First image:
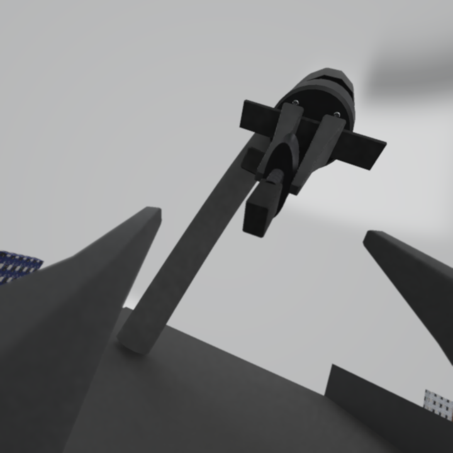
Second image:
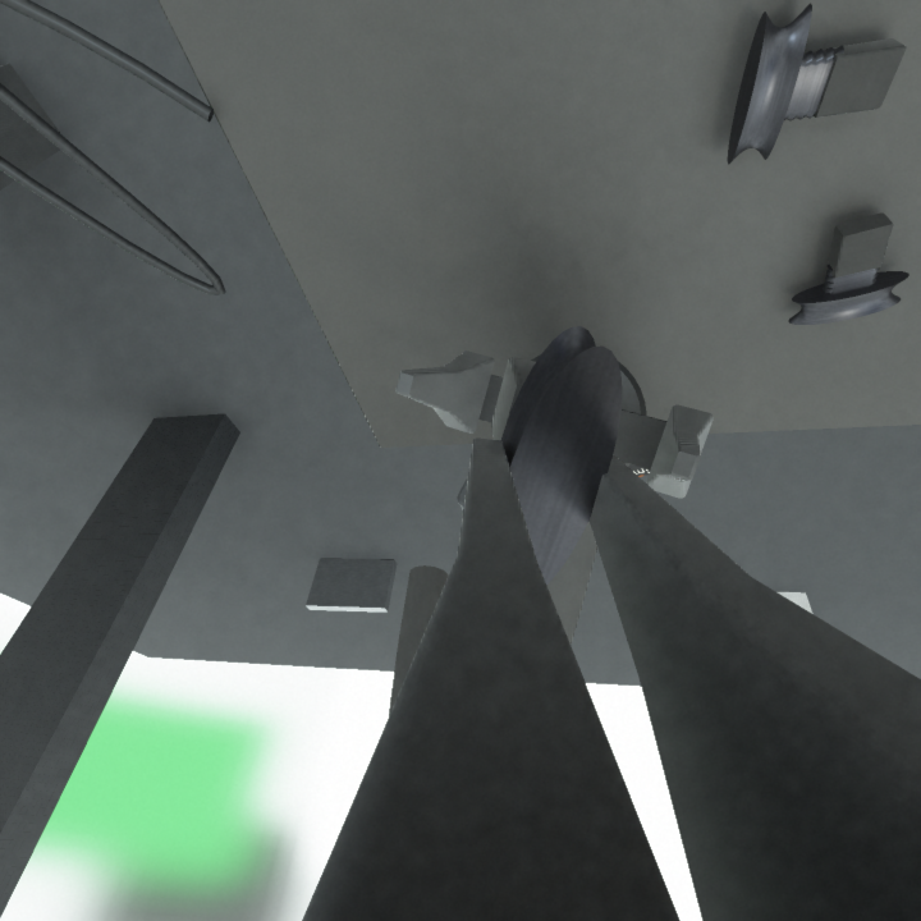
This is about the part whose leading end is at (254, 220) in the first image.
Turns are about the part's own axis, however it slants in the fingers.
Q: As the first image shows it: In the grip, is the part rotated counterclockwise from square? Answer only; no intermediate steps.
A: Yes

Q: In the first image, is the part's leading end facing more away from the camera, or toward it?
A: Toward

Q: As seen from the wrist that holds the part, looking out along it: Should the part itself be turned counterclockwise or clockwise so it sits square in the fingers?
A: Counterclockwise

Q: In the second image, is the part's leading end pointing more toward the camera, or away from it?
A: Away
